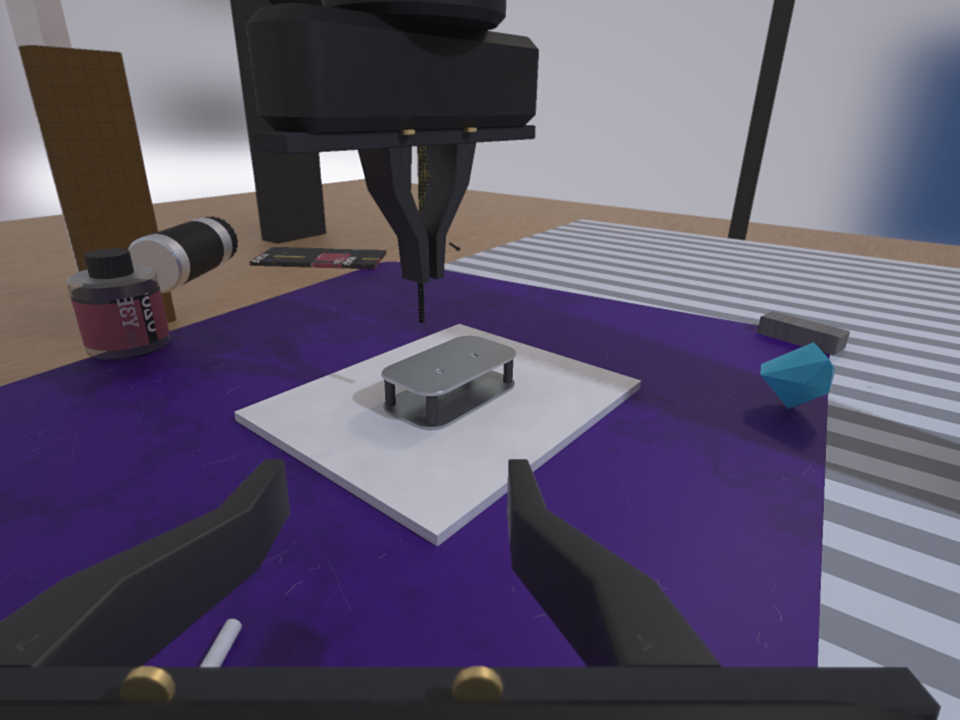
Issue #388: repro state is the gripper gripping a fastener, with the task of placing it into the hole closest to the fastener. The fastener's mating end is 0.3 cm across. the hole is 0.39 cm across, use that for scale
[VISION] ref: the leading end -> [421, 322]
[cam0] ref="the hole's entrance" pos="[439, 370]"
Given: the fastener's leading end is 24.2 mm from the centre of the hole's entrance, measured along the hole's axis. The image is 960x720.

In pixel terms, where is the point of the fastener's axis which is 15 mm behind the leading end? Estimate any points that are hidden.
[420, 290]

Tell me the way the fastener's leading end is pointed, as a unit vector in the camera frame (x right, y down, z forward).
[-0.01, 0.91, 0.41]

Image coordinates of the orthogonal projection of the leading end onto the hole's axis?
[439, 322]

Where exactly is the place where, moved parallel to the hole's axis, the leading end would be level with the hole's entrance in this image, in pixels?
[422, 370]

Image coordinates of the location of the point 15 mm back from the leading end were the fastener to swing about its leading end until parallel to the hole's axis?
[421, 290]
